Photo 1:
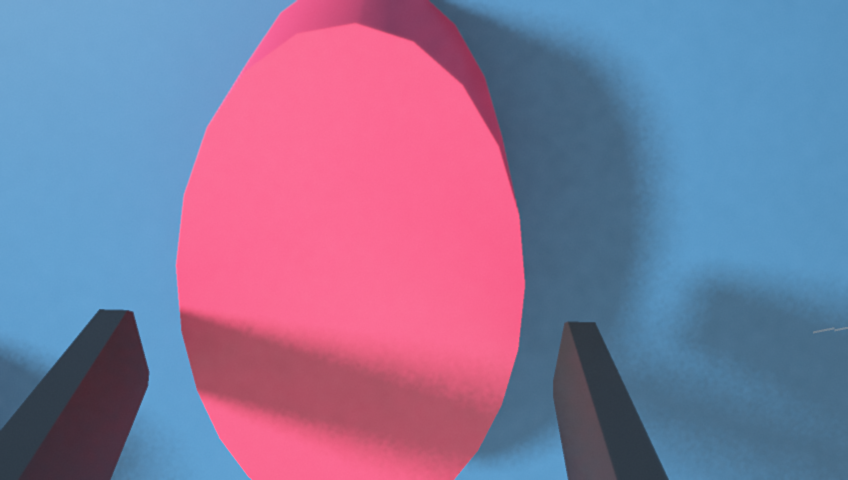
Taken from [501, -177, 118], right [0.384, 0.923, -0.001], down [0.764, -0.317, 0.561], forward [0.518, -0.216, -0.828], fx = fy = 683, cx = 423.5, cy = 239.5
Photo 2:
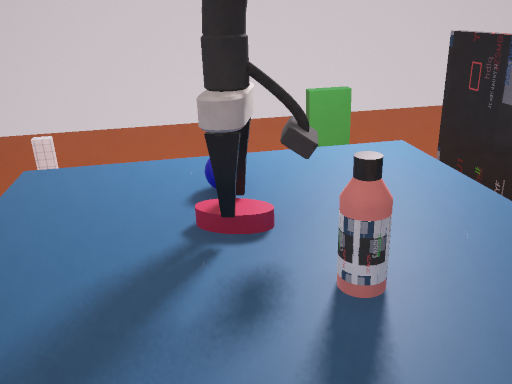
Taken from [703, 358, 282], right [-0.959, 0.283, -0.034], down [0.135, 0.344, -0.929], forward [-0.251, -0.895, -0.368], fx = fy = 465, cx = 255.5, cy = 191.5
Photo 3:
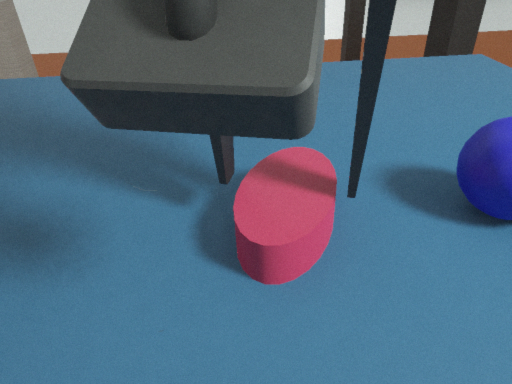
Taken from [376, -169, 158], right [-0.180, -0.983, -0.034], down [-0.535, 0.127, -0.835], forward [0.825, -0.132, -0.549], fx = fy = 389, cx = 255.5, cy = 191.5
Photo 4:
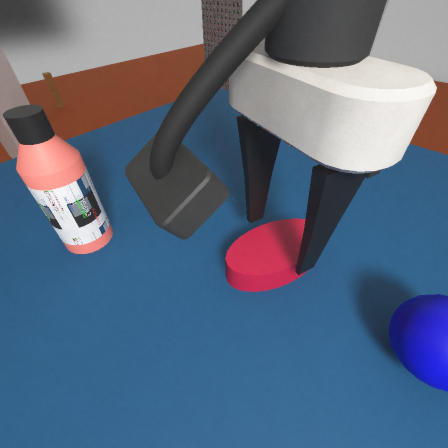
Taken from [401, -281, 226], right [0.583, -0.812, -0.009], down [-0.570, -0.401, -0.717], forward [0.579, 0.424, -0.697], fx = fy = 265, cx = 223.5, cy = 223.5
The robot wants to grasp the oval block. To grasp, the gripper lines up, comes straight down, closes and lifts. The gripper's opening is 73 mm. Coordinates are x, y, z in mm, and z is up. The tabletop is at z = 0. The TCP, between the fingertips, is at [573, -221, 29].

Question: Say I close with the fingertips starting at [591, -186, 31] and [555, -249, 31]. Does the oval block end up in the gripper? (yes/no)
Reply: no
